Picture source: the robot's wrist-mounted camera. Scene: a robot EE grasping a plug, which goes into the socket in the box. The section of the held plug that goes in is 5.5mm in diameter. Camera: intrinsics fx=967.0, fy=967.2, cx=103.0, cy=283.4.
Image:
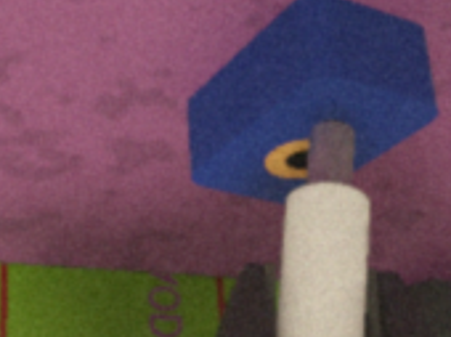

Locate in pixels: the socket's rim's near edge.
(304, 149)

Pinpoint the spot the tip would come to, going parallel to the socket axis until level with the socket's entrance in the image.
(330, 111)

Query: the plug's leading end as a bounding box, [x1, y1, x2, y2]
[316, 119, 348, 136]

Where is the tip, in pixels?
(332, 128)

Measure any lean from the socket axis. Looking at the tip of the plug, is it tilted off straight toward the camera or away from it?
Away

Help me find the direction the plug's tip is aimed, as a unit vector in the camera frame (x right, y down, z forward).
[0.15, -0.90, 0.40]

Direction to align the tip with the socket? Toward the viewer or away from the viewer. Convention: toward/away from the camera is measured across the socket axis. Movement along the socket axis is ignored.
Away

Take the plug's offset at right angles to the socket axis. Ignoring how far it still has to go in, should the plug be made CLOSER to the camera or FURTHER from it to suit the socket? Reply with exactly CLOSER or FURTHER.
FURTHER

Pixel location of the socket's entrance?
(305, 159)

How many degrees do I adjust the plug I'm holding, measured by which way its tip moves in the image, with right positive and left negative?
-9°

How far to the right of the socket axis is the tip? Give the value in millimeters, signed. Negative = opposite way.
3.9

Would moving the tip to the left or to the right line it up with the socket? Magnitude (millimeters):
3.9 mm left

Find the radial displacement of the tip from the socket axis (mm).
12.7
